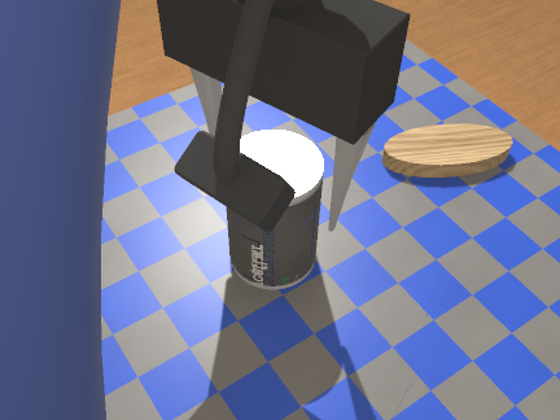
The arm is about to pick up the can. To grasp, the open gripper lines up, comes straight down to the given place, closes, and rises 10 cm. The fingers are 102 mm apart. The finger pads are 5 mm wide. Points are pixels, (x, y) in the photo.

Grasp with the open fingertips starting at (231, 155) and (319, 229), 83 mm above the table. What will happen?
It's held firmly, and lifts cleanly.
